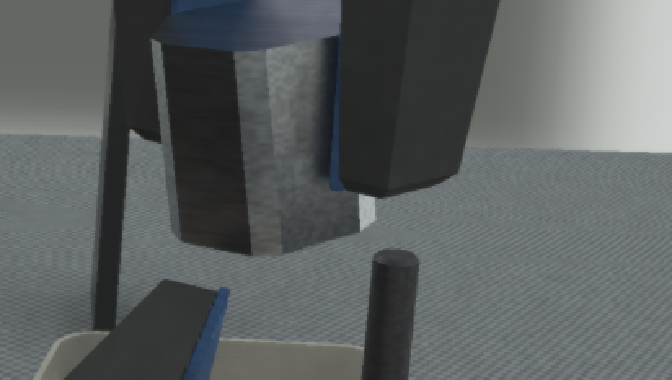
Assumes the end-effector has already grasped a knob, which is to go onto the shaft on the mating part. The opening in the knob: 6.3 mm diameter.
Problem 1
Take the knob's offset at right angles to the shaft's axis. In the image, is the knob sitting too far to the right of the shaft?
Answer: No
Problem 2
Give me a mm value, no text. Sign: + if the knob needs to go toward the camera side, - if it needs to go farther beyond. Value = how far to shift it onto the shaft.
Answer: -17.9
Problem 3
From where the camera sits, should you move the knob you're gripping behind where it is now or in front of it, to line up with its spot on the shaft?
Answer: Behind
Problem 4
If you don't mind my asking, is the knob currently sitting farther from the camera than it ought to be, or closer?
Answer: closer
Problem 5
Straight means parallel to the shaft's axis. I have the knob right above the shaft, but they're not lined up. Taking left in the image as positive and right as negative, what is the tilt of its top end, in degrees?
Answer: 8.6°
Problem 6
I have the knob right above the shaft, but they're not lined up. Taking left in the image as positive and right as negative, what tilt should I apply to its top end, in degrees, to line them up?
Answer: -8.6°
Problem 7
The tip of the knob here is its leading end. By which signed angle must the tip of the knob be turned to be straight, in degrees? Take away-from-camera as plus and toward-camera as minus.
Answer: -7.8°
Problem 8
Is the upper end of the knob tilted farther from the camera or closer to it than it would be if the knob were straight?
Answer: closer
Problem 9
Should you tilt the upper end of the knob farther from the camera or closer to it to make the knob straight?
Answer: farther
